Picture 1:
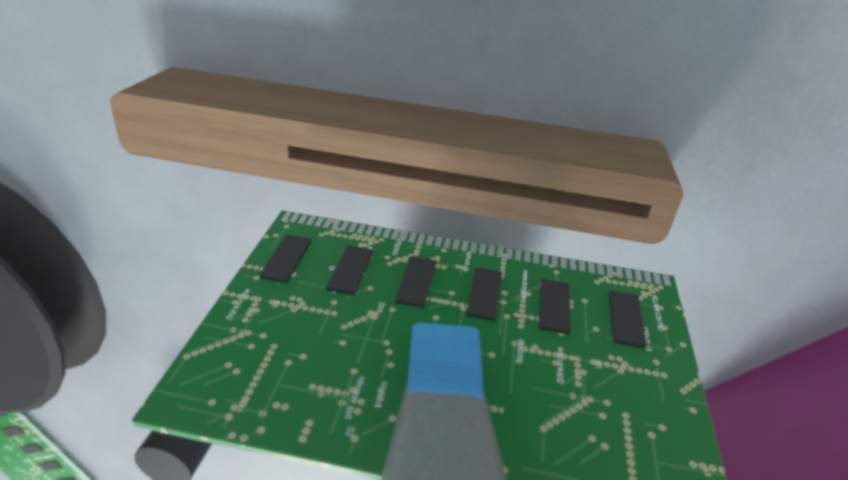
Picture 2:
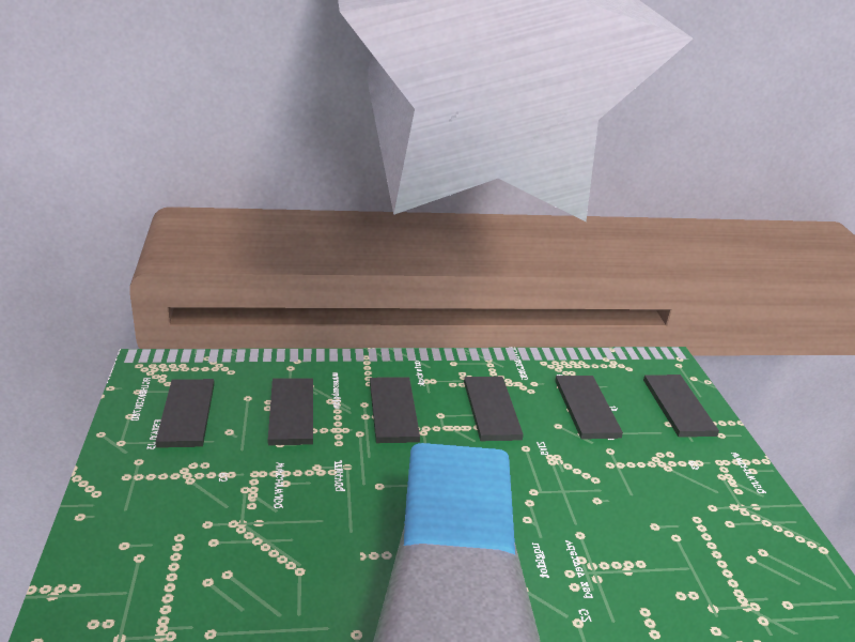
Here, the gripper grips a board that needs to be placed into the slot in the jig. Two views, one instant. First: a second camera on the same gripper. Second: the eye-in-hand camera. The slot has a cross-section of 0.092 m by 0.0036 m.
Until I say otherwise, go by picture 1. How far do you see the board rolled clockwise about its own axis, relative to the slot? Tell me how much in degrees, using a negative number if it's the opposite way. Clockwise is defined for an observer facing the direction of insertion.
0
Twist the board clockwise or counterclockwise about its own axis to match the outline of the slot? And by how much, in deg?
0°
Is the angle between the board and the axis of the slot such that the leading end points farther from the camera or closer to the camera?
closer
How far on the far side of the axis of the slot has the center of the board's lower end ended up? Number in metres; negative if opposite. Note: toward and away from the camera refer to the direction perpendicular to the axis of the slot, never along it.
+0.0054
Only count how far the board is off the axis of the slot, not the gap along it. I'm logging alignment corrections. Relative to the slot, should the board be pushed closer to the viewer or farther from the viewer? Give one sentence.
It should be pushed closer to the viewer.
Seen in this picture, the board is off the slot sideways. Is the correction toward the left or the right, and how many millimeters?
Toward the left, 5.8 mm
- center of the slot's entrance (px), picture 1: [462, 180]
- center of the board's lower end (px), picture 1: [469, 243]
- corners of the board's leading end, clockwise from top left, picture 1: [290, 211], [664, 273], [661, 279], [291, 216]
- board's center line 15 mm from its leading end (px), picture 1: [460, 286]
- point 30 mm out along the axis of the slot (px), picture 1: [442, 244]
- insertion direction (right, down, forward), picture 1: [0.19, -0.53, 0.83]
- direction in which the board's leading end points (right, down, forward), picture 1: [0.19, -0.59, 0.79]
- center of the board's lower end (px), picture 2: [415, 351]
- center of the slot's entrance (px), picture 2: [430, 317]
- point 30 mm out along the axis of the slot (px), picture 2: [454, 426]
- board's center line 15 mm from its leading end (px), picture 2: [426, 406]
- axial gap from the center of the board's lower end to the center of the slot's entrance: 0.0187 m
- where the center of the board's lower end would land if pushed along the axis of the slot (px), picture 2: [404, 289]
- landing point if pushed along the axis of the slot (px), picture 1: [479, 204]
